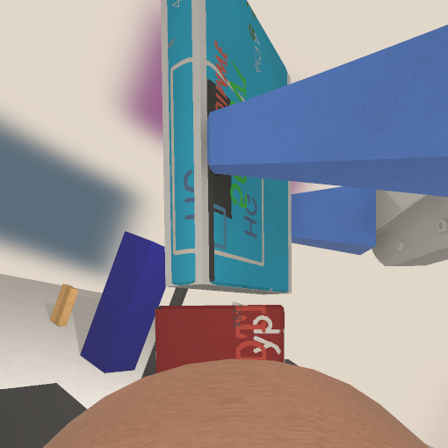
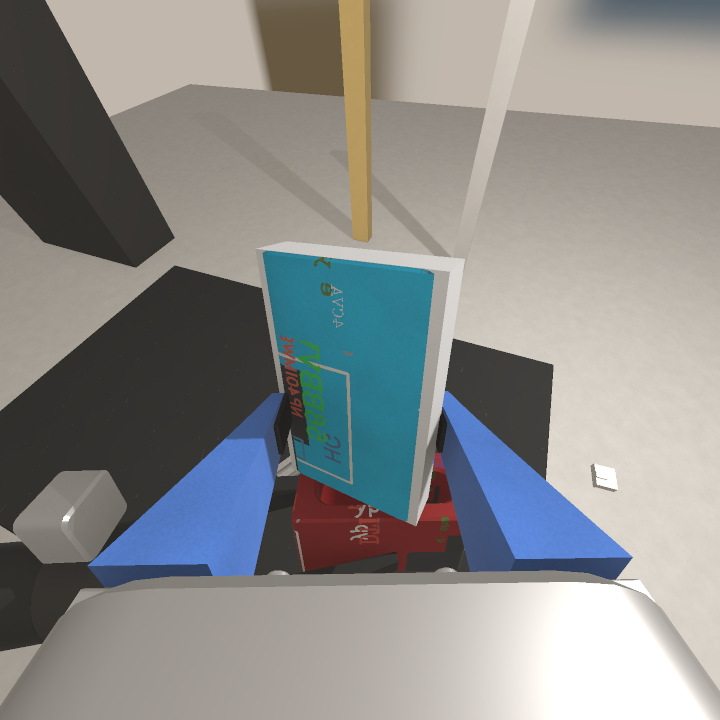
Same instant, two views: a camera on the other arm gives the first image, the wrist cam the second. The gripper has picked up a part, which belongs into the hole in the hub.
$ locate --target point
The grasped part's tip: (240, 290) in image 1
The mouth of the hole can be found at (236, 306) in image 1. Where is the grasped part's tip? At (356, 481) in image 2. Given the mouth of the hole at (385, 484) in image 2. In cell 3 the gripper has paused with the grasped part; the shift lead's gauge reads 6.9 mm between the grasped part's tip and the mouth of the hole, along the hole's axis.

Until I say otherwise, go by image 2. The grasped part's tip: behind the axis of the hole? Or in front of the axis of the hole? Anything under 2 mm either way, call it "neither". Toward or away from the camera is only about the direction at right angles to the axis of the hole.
in front
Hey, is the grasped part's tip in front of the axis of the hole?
yes
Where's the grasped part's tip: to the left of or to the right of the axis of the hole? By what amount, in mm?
16 mm left
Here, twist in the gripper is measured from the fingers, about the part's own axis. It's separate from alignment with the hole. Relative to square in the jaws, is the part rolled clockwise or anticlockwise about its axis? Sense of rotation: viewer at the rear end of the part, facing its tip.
clockwise
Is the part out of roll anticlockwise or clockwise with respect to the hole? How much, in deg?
29 deg clockwise
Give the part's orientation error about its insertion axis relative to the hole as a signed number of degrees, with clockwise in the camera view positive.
29°
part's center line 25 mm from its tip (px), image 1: (240, 234)
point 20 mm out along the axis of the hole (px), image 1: (236, 266)
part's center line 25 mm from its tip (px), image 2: (355, 446)
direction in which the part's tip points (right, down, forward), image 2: [0.01, 0.86, 0.51]
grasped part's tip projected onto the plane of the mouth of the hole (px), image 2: (356, 490)
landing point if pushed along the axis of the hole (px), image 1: (241, 306)
